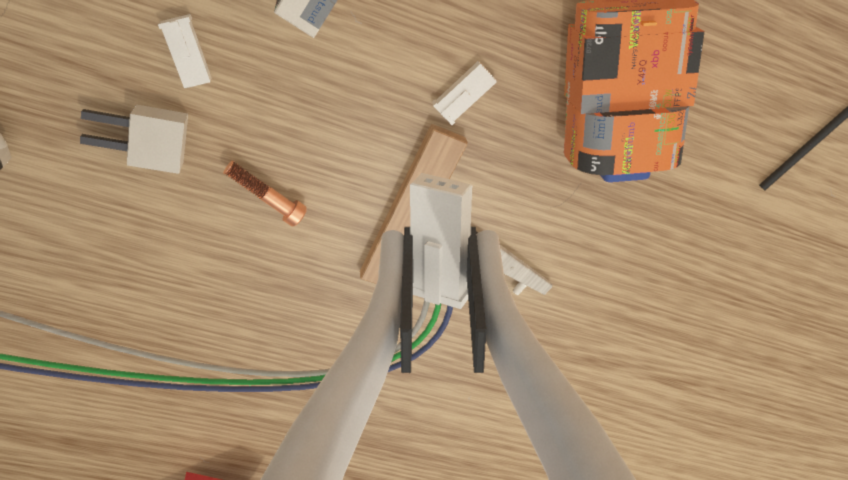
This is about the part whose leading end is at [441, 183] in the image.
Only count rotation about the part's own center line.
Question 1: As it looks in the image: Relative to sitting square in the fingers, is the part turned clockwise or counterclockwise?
Clockwise

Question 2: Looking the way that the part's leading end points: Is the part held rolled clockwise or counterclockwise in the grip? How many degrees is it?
26.0° counterclockwise

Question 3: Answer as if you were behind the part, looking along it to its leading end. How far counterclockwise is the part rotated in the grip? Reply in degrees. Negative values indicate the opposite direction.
+26.0

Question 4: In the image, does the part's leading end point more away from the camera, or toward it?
Toward
